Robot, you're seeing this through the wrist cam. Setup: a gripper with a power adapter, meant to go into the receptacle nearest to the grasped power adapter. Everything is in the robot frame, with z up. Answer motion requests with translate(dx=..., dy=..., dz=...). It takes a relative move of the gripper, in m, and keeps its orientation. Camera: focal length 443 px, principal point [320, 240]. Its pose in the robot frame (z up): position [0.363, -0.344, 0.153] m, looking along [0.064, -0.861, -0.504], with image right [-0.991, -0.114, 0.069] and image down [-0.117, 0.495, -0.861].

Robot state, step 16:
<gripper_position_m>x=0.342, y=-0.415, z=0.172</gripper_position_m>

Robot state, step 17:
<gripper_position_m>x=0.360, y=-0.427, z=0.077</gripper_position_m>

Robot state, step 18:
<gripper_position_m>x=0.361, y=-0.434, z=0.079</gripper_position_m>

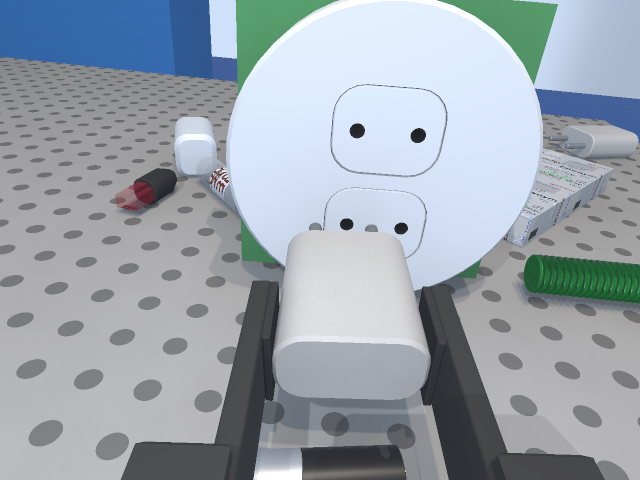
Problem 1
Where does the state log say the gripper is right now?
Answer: x=0.361, y=-0.434, z=0.079

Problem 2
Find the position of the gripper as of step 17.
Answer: x=0.360, y=-0.427, z=0.077

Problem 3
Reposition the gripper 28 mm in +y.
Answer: translate(dx=0.000, dy=0.028, dz=0.000)

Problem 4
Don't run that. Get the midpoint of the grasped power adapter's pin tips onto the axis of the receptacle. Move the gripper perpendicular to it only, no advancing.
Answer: translate(dx=-0.011, dy=-0.001, dz=0.000)
